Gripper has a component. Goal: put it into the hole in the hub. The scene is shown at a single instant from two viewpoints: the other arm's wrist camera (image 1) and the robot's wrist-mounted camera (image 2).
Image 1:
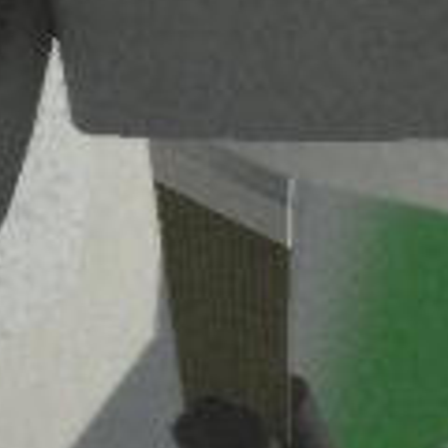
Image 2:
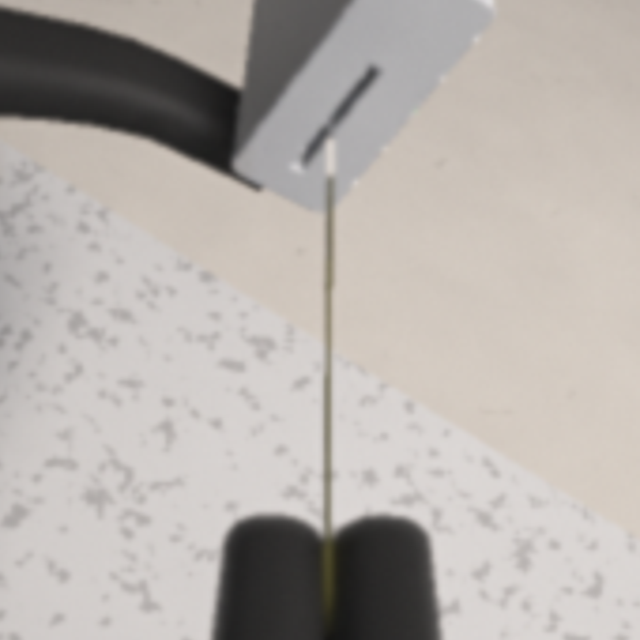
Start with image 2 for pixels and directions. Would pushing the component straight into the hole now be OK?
No. Turn the component 31° clockwise, as seen from its rear end. Move the component 0.6 mm right and 1.6 mm towards the camera. Then guide it straight in.

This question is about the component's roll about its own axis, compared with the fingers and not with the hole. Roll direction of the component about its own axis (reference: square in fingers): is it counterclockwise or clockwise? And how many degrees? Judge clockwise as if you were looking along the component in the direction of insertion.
clockwise, 1°
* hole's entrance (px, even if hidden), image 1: (231, 82)
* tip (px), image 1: (215, 143)
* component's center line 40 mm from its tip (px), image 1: (229, 362)
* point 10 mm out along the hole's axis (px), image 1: (234, 157)
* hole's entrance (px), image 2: (335, 120)
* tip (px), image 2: (329, 176)
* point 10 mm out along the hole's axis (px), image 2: (335, 173)
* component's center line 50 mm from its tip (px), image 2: (326, 571)
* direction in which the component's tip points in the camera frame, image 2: [0.00, -0.69, 0.72]
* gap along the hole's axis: 8.4 mm
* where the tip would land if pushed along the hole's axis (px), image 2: (329, 131)
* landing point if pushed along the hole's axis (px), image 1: (212, 79)
